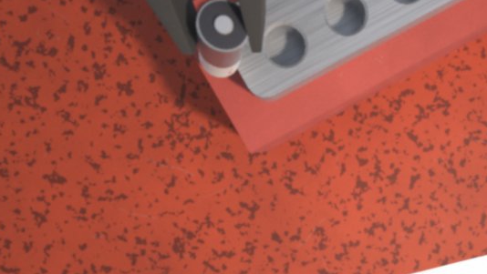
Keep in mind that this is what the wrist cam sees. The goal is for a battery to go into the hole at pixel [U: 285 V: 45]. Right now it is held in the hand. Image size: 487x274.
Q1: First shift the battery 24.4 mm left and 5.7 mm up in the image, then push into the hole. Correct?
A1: No. That move goes the wrong way. Tilt the battery's back end 12° left, pivoting on its bottom. Shift the battery 24.4 mm right and 5.7 mm up in the image. Then push it straight in.
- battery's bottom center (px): (219, 58)
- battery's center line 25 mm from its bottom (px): (221, 44)
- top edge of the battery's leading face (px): (218, 38)
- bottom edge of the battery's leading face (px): (220, 77)
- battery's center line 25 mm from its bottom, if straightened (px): (204, 43)
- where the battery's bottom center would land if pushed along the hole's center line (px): (220, 58)
